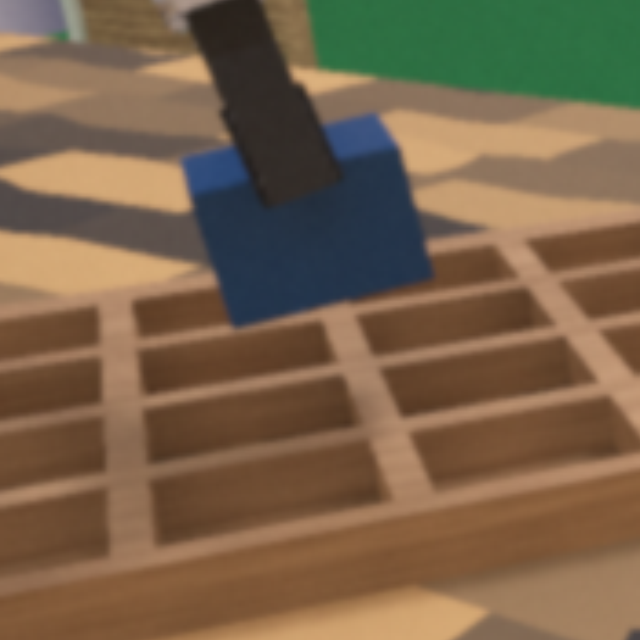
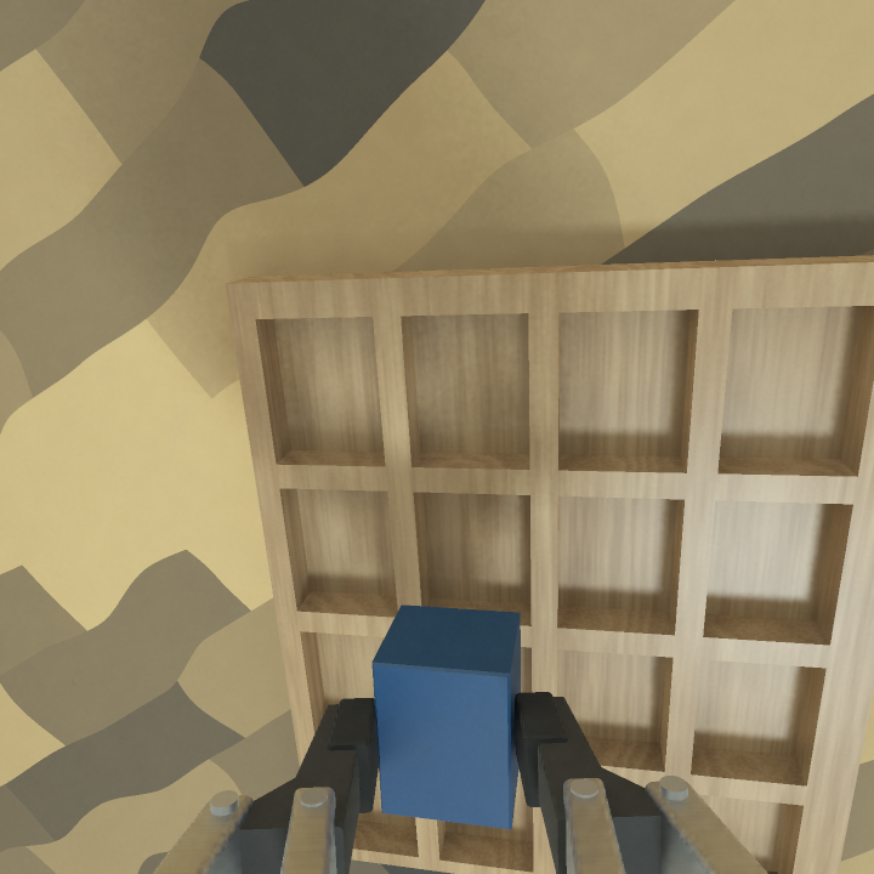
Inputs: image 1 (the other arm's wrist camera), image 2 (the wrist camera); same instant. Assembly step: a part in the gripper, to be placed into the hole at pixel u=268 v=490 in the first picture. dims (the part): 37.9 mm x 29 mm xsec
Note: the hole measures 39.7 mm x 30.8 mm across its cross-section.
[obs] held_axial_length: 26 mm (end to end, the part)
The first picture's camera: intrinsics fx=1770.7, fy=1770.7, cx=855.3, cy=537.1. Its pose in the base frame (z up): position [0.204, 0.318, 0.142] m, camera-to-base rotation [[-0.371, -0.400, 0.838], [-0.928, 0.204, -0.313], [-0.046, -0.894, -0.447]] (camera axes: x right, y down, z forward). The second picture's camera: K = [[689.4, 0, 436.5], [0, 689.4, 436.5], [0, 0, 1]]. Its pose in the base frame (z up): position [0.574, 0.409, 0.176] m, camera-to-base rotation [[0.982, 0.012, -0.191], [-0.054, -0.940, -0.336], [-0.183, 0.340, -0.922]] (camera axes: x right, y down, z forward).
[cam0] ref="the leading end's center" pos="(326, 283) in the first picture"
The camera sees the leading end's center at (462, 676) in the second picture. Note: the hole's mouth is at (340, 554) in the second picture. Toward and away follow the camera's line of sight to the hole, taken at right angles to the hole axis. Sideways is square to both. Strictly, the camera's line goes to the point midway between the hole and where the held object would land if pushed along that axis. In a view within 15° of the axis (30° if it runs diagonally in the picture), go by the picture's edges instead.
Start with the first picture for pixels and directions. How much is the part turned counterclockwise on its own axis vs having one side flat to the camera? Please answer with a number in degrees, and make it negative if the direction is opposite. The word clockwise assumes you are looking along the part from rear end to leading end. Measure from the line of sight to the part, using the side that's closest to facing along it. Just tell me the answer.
2
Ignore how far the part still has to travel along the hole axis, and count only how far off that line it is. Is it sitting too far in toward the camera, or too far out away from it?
Too far out away from it
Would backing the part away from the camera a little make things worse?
Yes
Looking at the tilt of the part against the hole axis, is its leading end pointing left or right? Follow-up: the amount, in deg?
Right, 6 degrees
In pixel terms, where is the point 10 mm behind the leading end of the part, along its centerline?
(311, 234)
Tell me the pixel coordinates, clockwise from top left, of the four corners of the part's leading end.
(224, 286), (408, 240), (432, 279), (236, 330)
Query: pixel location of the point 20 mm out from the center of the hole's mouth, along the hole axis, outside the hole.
(246, 385)
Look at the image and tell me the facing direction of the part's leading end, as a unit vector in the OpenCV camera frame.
[0.14, 0.87, 0.48]
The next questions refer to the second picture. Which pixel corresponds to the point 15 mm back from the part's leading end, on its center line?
(451, 714)
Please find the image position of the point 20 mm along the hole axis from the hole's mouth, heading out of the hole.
(315, 593)
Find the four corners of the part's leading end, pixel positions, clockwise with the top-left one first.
(404, 605), (518, 613), (519, 746), (410, 735)
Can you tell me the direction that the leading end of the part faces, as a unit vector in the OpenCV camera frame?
[0.20, -0.24, 0.95]
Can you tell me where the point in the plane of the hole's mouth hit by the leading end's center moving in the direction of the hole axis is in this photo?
(475, 619)
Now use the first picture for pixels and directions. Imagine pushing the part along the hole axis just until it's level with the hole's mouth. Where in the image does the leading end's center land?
(348, 400)
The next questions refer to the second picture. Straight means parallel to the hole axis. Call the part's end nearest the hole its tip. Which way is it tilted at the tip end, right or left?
right
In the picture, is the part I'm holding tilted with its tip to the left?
No
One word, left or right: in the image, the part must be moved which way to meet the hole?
left
